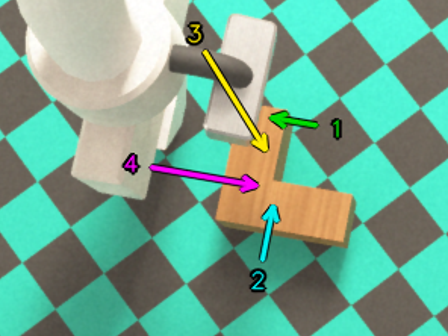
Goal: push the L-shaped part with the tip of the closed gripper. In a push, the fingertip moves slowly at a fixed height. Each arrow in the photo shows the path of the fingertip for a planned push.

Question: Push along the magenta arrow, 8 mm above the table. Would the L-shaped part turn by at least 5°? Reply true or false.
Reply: false
